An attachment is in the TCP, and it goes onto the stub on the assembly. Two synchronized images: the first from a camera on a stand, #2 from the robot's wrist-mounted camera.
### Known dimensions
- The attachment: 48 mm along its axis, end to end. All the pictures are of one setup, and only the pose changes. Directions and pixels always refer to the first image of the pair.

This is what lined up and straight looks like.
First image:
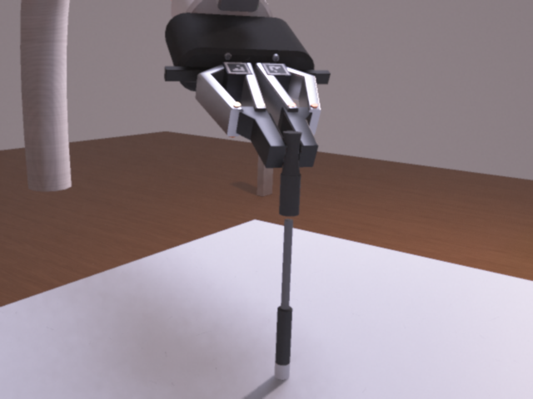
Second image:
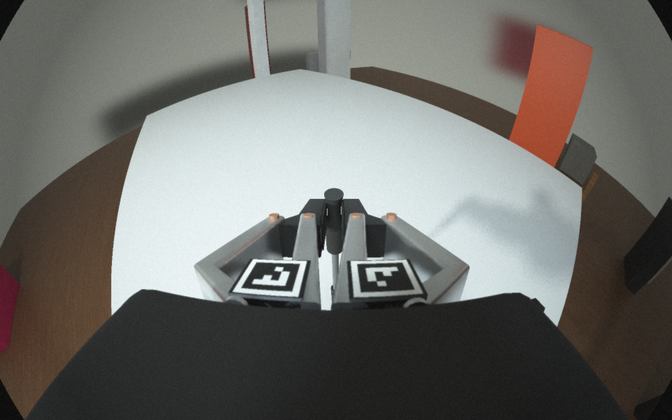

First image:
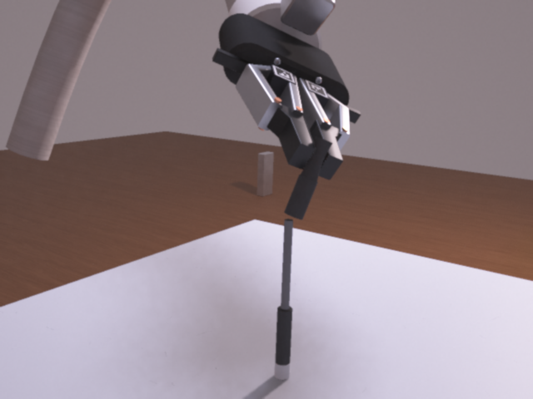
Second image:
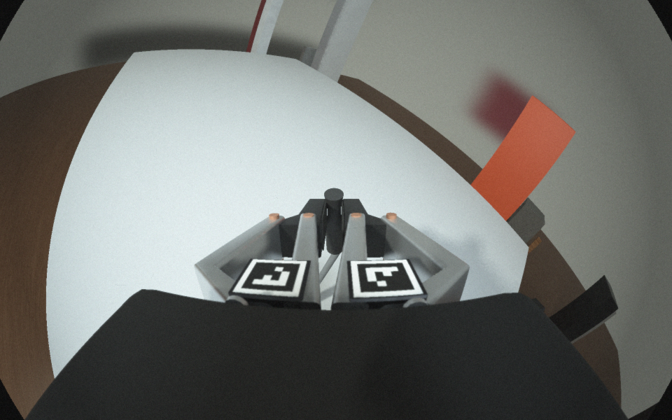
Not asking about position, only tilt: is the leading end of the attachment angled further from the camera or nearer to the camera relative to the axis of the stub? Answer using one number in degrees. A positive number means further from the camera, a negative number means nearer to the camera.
-8.8
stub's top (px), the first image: (288, 219)
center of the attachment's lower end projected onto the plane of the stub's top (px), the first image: (293, 219)

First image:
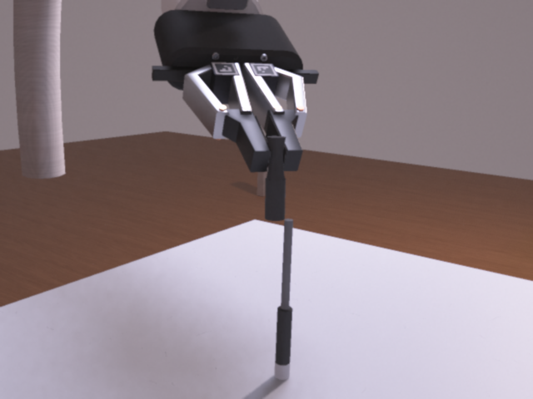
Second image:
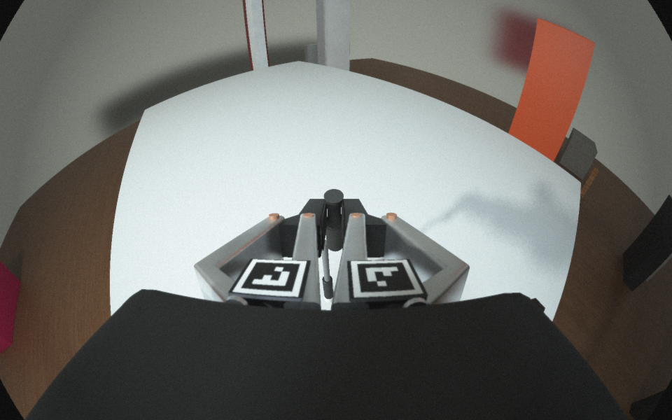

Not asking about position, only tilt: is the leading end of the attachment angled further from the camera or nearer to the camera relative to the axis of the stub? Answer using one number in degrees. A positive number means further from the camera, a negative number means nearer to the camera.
-3.0
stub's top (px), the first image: (288, 219)
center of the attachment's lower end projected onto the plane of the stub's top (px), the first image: (274, 219)
